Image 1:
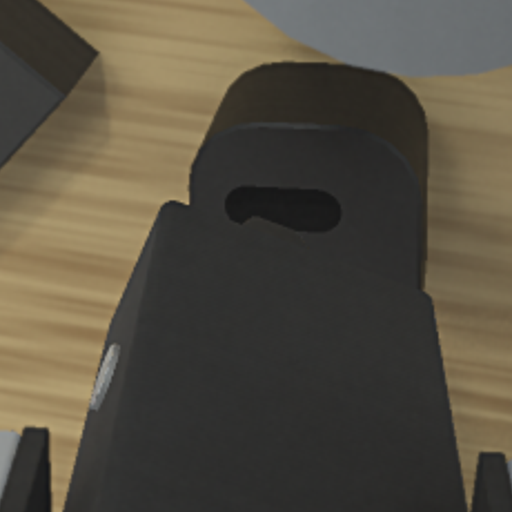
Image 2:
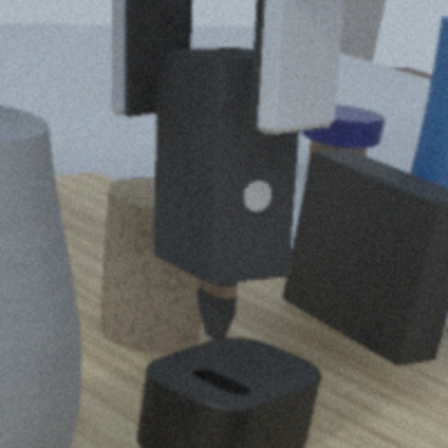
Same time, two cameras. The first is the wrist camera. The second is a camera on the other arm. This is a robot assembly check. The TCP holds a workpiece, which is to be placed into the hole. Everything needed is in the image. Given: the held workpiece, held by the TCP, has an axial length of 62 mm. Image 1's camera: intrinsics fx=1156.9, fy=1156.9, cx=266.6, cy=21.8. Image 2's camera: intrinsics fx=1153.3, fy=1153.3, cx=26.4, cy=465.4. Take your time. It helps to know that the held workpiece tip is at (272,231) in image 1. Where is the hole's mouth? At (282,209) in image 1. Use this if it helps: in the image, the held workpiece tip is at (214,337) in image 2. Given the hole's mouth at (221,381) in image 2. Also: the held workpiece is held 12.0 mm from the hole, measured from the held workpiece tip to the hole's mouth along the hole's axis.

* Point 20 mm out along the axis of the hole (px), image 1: (255,299)
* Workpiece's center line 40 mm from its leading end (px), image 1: (261,470)
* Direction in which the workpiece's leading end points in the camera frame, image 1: [0.03, -0.38, 0.92]
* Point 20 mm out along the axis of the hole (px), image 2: (235,302)
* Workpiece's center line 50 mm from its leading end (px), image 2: (225,112)
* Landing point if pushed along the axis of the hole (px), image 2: (206,384)
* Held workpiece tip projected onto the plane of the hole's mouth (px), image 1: (288,181)
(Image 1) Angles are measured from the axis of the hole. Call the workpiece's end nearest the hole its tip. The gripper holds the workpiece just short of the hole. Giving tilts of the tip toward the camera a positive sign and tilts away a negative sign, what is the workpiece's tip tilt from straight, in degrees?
-3°
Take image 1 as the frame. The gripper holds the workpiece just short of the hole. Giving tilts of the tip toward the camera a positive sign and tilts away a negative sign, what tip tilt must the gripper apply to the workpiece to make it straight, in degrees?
+3°
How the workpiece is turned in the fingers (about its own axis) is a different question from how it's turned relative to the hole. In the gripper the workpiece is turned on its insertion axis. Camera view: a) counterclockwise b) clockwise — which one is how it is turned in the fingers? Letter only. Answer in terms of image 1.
b
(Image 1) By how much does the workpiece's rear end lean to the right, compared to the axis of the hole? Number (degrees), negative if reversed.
8
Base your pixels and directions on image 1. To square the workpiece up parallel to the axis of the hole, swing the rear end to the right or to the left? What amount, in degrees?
Left, 8°
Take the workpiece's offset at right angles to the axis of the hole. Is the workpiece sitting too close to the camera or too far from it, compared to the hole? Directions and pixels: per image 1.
Too close
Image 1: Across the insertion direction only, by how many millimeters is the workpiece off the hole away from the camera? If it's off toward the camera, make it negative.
-4.5 mm
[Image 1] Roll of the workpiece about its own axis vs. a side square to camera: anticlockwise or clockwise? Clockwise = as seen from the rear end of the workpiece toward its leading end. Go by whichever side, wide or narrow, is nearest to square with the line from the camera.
Clockwise
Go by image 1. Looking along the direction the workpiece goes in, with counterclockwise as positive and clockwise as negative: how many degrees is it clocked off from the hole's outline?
-25°
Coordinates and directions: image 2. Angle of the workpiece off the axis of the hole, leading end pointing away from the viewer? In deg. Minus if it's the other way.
-4
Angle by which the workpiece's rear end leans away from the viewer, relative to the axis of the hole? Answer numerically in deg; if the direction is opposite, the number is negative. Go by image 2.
4
